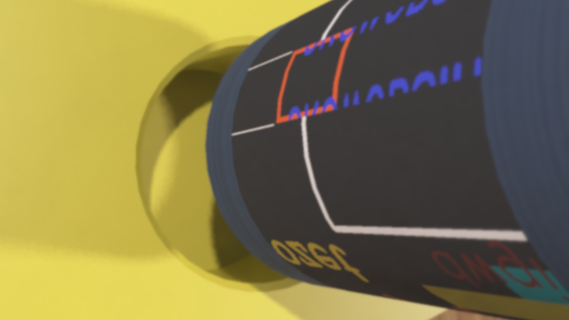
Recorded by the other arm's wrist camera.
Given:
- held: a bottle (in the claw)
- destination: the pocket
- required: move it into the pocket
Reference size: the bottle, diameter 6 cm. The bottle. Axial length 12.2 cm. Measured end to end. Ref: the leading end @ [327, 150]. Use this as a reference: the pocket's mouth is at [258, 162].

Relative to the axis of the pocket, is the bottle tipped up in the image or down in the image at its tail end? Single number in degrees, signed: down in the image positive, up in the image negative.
-1

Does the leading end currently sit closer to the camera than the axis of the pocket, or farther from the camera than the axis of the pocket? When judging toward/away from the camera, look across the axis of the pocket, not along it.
Farther

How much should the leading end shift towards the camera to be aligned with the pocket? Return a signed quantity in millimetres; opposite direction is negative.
2.9
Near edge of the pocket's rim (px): [144, 176]
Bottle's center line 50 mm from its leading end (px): [481, 128]
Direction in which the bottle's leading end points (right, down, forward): [-0.23, 0.08, 0.97]
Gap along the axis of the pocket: 30.4 mm
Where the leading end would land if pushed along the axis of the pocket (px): [268, 158]
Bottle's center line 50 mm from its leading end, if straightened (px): [482, 132]
